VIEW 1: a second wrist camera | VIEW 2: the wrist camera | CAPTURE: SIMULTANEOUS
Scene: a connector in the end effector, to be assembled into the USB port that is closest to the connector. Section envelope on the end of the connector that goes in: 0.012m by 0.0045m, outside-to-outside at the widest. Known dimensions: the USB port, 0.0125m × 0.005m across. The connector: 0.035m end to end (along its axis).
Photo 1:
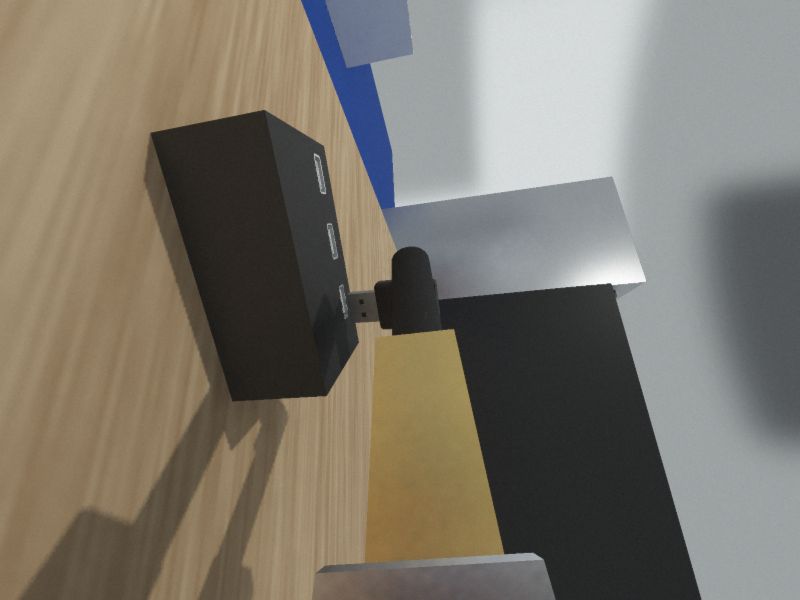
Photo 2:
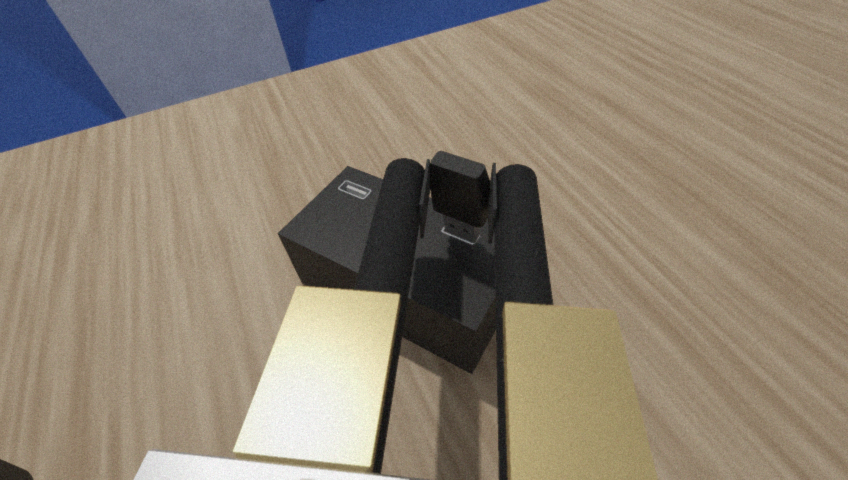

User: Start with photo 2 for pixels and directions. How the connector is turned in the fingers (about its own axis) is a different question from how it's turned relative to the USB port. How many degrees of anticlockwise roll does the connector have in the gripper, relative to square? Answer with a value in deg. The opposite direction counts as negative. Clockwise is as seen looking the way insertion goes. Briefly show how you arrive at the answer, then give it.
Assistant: Across its tip, its midline runs from (447, 227) to (477, 239)
Square in the fingers, that would run from (445, 233) to (479, 233)
So it's rolled about 24° clockwise
=> -24
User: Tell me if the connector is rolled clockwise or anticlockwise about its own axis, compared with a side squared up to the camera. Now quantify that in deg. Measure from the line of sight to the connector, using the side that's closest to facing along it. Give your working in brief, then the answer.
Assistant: Across its tip, its midline runs from (447, 227) to (477, 239)
Square to the camera, that would run from (445, 234) to (479, 232)
So it's rolled about 30° clockwise
=> 30° clockwise
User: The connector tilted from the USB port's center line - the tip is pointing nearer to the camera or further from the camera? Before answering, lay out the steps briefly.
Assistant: Tip at (462, 233)
30 mm back along its center line: (458, 175)
If it were straight, that would be at (463, 168)
The difference has a component of 6.1 px nearer to the camera
At about 2.22 px/mm, that's 6.1 / 2.22 = 2.7 mm
Its rear end leans asin(2.7 / 30) = 5° that way, so its tip points further from the camera
=> Further
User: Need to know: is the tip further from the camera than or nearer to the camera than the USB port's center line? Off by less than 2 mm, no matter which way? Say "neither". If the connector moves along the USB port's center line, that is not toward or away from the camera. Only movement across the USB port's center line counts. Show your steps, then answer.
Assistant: Photo 2: tip at (462, 233), USB port at (460, 232)
Photo 1: tip at (351, 307), USB port at (343, 301)
Let g be the gap along the axis, d the offset away from photo 2's camera, and s the offset to the right in photo 2
s ≈ 0.6 mm
In photo 2 it looks -0.2 mm out along the axis: 0.65 g + 0.76 d = -0.2
In photo 1 it looks 2.8 mm out along the axis: 0.95 g + 0.24 d + 0.21 s = 2.8
Solving: g = 3.7 mm, d = -3.4 mm
=> Nearer
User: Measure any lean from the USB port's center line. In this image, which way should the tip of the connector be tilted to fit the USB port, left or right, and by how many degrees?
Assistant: Left, 3 degrees
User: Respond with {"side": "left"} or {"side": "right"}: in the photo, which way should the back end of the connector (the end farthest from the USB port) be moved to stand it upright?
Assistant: {"side": "right"}
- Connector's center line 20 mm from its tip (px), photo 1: (399, 303)
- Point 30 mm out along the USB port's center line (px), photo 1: (416, 294)
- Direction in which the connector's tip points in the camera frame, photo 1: [-0.97, 0.08, 0.24]
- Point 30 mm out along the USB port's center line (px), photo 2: (461, 170)
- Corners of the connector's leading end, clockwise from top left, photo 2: (450, 222), (480, 234), (474, 244), (444, 232)
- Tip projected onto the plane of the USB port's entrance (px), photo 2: (462, 239)
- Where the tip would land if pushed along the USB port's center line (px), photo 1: (342, 308)
